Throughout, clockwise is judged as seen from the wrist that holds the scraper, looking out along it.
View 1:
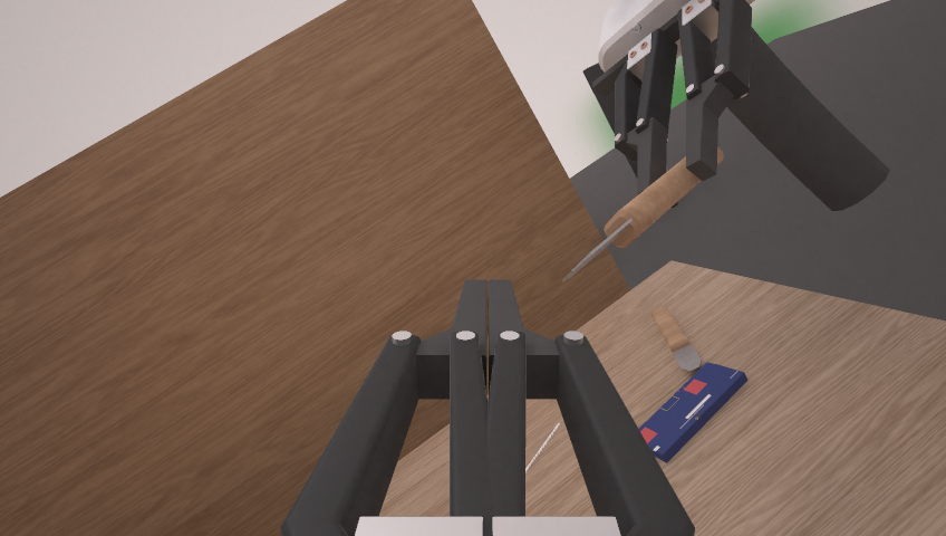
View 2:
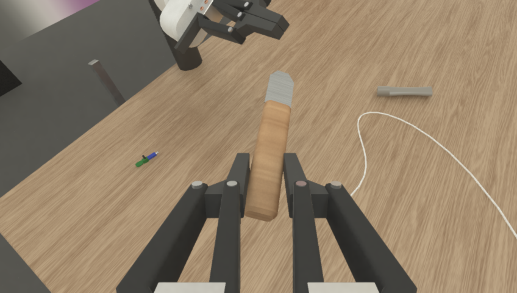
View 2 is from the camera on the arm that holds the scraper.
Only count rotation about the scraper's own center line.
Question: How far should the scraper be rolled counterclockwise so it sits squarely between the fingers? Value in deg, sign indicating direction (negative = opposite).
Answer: +16

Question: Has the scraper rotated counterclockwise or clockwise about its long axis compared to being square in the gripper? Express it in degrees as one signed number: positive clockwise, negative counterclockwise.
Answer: +16
